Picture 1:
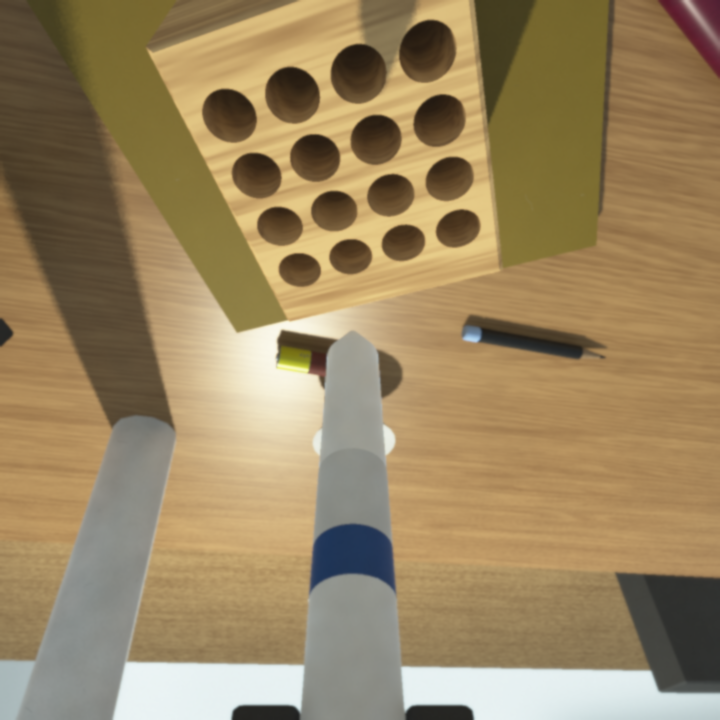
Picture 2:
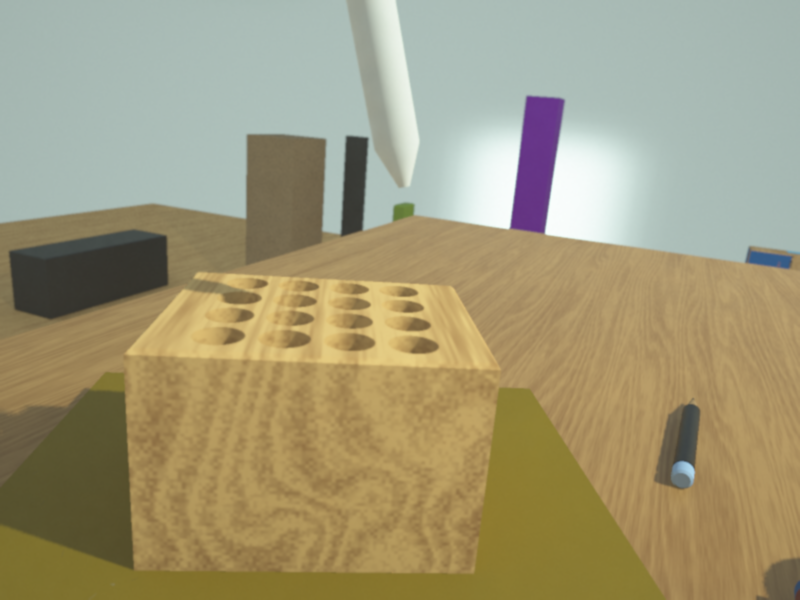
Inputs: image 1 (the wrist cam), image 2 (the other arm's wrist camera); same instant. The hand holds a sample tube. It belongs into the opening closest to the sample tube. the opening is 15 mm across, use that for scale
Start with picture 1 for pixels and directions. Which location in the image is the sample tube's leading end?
(352, 335)

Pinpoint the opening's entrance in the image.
(350, 257)

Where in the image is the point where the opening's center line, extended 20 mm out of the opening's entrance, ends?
(352, 294)

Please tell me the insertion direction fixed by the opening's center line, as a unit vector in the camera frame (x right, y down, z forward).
[-0.04, -0.73, 0.68]

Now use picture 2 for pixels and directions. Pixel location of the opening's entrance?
(407, 323)

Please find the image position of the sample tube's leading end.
(404, 186)

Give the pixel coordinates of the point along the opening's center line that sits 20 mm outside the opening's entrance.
(413, 263)

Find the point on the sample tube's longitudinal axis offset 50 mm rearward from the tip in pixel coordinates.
(372, 9)

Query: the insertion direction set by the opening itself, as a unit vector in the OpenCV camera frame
[-0.08, 0.96, 0.29]

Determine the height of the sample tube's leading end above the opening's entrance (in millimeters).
43.3 mm

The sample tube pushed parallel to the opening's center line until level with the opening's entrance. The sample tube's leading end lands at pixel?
(393, 322)

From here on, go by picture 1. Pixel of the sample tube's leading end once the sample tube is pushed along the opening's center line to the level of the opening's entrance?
(348, 246)

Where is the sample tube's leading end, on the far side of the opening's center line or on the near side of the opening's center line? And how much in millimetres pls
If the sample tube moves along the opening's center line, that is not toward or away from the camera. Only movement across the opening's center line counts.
Near side, 4.6 mm

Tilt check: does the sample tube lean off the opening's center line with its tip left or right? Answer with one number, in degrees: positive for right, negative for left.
1

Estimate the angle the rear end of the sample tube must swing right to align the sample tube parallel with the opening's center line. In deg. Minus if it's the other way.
1

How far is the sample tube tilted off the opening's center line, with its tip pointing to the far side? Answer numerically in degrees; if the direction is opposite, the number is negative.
15

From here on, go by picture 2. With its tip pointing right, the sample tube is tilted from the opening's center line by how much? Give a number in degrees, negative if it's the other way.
15
